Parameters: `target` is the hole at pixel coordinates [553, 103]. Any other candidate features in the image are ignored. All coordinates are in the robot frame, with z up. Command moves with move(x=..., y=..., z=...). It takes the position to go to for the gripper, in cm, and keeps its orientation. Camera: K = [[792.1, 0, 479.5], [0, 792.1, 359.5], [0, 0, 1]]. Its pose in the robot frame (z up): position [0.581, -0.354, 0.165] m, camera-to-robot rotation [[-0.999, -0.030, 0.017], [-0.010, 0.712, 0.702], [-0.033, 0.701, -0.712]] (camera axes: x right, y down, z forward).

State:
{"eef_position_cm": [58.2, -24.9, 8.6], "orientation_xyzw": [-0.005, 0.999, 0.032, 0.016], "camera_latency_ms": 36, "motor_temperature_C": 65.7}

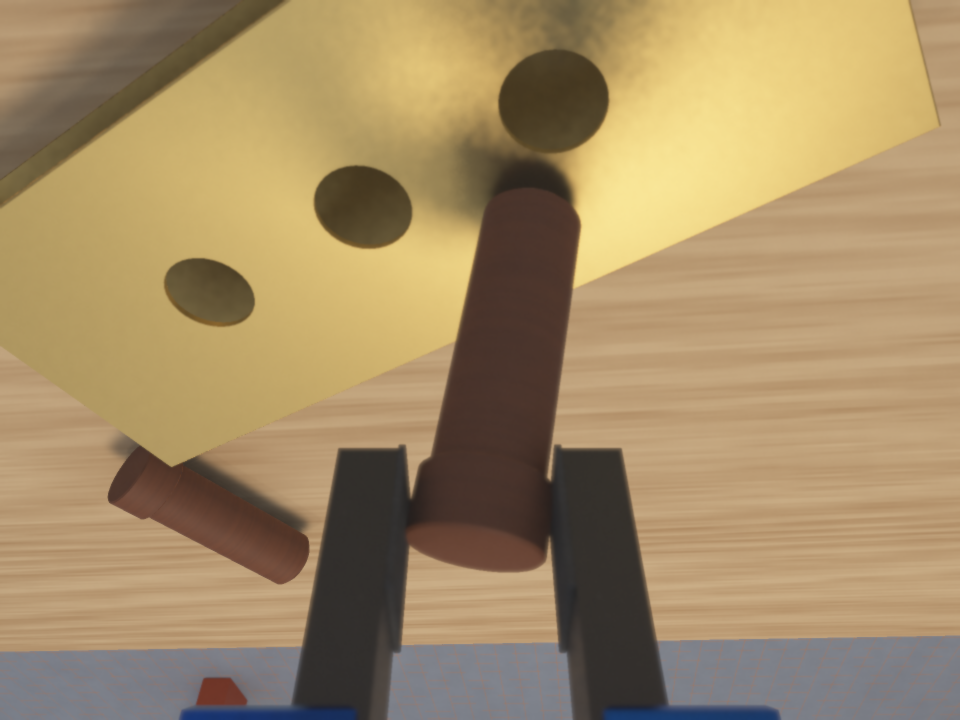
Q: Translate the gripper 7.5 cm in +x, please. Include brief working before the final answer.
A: Now at [58.2, -24.9, 8.6]
Move by [7.5, 0.0, 0.0]
x: 58.2 + 7.5 = 65.7
y: -24.9 + 0.0 = -24.9
z: 8.6 + 0.0 = 8.6
Answer: move(x=65.7, y=-24.9, z=8.6)
